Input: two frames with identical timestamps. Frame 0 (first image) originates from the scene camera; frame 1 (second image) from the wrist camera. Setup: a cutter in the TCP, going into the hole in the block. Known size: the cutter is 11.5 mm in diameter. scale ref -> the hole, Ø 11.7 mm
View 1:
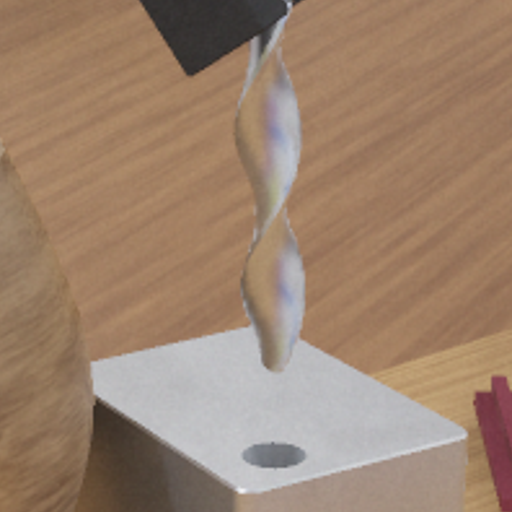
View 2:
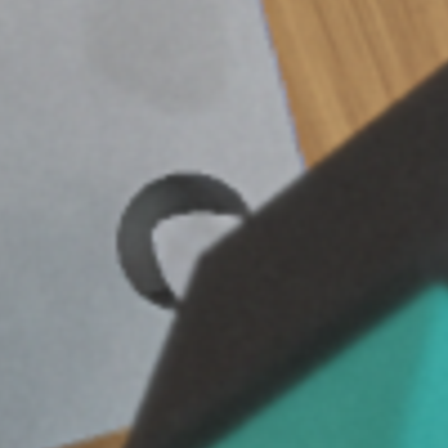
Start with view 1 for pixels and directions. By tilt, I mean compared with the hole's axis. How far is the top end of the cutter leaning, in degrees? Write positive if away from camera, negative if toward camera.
-5°

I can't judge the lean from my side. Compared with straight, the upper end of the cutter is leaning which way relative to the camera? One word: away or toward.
toward

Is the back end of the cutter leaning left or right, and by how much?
Left, 3°

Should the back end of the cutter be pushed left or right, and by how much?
Right, 3°

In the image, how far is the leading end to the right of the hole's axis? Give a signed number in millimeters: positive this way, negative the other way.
0.0

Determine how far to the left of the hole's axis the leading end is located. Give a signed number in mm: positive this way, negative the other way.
0.0

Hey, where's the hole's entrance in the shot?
[273, 455]

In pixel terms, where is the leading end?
[275, 358]

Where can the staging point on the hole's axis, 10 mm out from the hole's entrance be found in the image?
[274, 403]

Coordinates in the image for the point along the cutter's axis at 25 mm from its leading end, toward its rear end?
[270, 227]

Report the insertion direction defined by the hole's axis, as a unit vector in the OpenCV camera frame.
[0.02, 0.90, 0.43]

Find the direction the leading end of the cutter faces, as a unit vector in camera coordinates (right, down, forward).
[0.08, 0.86, 0.50]

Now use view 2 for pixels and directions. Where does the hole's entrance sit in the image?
[188, 242]

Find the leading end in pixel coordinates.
[227, 250]

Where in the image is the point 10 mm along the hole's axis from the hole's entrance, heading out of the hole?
[208, 247]

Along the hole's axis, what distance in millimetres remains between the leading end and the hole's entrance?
18.6 mm

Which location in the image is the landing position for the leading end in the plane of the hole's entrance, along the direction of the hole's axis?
[188, 242]

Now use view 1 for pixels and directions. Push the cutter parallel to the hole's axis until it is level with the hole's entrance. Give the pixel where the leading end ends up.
[274, 455]
